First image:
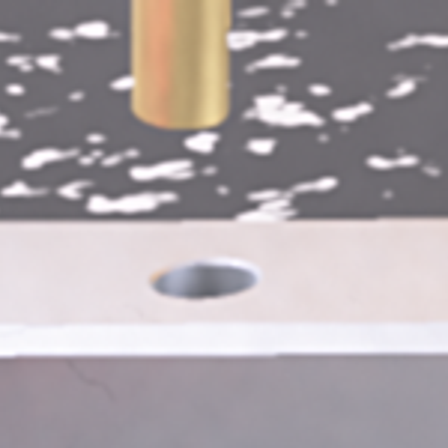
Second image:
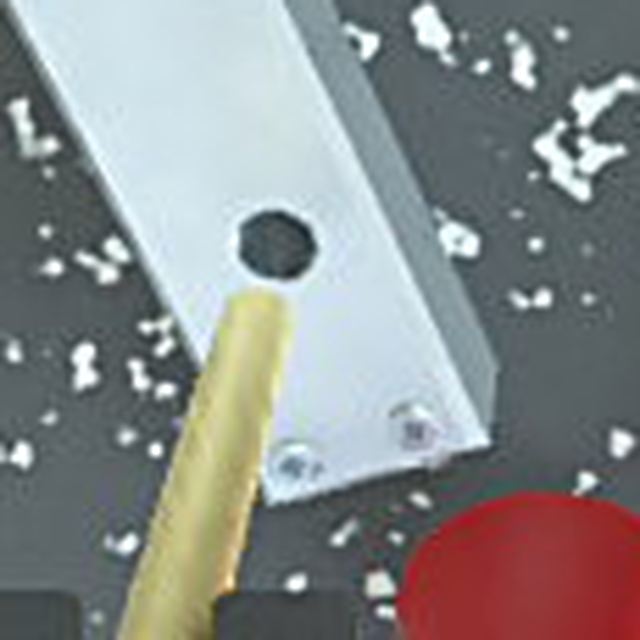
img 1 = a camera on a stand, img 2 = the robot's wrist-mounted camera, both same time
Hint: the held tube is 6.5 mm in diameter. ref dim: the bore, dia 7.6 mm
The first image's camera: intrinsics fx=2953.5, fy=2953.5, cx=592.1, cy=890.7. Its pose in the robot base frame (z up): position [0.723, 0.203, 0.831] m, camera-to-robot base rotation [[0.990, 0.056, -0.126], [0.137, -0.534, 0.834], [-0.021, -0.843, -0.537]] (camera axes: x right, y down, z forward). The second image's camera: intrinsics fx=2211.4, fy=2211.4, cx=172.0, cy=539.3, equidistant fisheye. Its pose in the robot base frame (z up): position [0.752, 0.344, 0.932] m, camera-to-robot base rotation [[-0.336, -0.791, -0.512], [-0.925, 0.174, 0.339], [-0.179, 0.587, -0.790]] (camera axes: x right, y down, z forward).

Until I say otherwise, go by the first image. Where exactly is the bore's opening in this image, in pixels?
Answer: (205,278)
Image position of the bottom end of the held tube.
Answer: (180,108)
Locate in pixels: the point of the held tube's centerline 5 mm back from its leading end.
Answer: (180,40)
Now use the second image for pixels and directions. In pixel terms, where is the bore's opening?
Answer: (275,247)
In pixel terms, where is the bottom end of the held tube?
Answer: (256,321)
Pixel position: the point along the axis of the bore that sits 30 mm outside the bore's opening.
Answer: (223,424)
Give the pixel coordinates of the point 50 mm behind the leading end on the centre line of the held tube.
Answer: (179,599)
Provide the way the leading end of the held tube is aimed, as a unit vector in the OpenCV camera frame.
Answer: [0.14, -0.47, 0.87]
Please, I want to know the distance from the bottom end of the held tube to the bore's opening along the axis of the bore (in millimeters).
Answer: 12.3 mm
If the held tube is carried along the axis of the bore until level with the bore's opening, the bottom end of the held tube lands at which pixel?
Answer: (275,254)
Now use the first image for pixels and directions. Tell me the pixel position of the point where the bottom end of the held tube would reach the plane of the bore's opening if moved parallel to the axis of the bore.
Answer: (196,277)
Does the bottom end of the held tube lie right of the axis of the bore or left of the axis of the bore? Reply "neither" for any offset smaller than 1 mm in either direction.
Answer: neither
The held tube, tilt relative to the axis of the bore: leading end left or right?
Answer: Left
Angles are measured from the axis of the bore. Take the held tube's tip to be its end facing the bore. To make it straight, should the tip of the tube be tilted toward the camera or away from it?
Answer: The tip should be tilted 7° toward the camera.
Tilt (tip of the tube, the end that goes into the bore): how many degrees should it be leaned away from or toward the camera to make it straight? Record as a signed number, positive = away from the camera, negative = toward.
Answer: -7°
